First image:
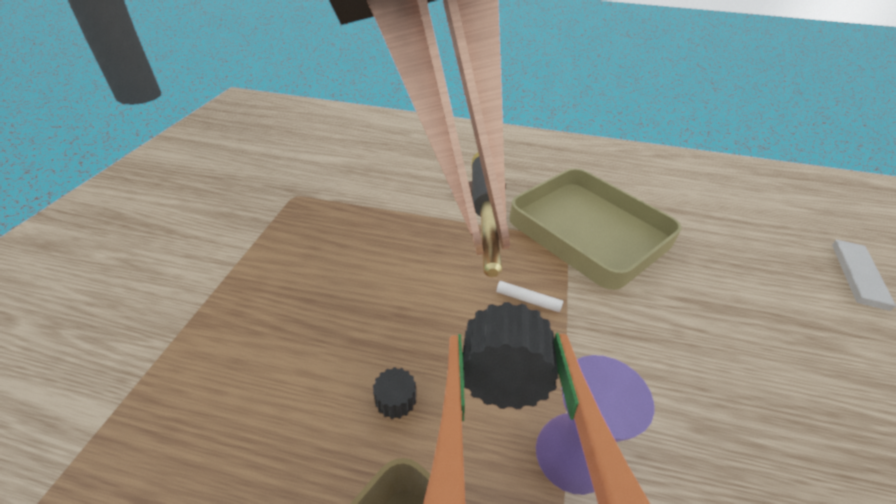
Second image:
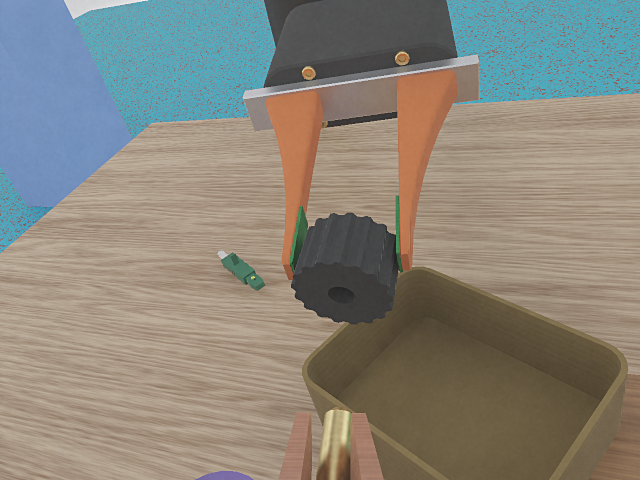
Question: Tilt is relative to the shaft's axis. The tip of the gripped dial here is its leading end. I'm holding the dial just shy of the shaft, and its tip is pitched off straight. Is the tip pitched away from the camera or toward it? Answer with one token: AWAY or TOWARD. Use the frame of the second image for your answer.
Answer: AWAY

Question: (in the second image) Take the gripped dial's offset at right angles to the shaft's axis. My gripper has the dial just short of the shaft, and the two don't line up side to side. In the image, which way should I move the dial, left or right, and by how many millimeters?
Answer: Right, 3.4 mm

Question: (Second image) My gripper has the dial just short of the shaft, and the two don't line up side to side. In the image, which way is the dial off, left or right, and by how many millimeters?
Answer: Left, 3.4 mm

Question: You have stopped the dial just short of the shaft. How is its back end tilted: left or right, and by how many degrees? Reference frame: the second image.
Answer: Right, 5°

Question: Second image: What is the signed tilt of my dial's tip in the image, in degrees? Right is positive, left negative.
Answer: -5°
